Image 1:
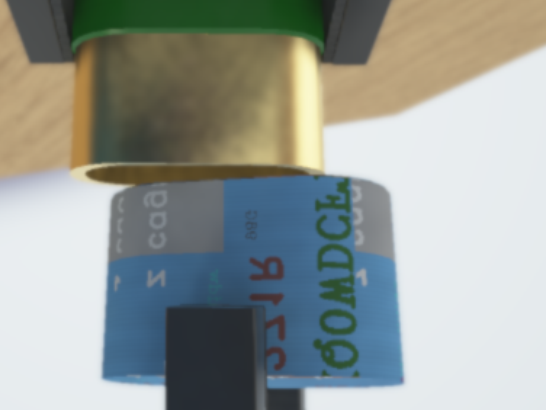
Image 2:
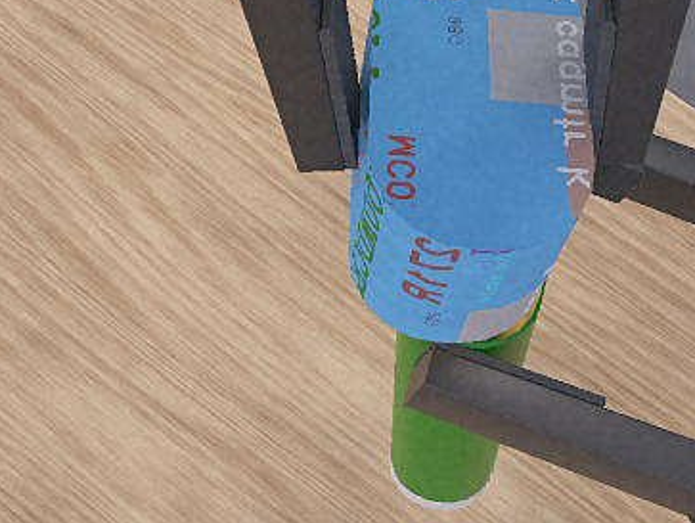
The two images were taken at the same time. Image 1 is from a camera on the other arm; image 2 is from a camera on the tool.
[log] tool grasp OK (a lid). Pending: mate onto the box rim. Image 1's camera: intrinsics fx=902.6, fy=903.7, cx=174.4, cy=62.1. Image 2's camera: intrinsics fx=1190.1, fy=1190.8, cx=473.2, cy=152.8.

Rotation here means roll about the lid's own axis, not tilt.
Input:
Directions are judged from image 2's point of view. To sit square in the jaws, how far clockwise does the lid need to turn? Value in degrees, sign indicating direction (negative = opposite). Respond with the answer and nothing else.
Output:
-0.2
